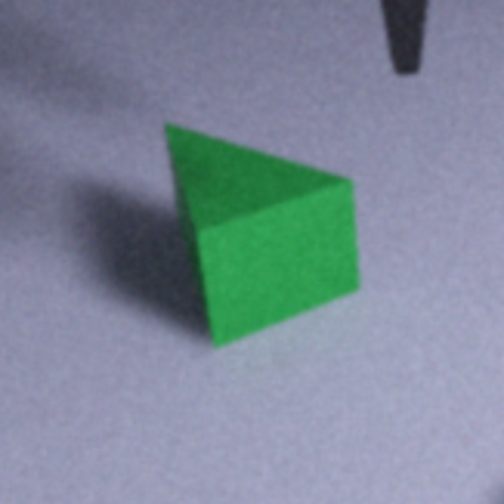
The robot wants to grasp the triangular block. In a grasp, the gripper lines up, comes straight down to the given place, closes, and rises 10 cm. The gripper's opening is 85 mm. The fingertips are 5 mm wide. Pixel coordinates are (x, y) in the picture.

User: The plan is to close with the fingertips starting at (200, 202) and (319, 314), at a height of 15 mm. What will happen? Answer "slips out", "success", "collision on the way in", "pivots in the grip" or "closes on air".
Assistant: collision on the way in
